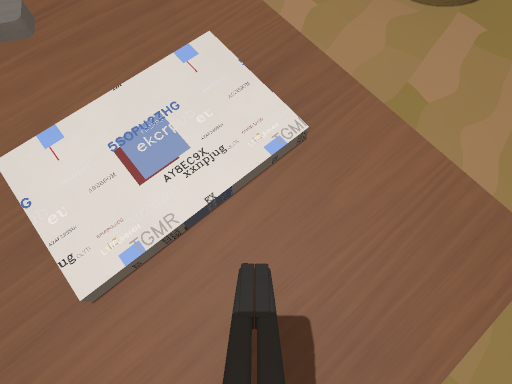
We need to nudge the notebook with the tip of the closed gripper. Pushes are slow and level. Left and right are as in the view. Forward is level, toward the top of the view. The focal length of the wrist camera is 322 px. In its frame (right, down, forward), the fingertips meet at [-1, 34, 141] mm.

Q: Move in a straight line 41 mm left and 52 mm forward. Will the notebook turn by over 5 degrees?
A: No.
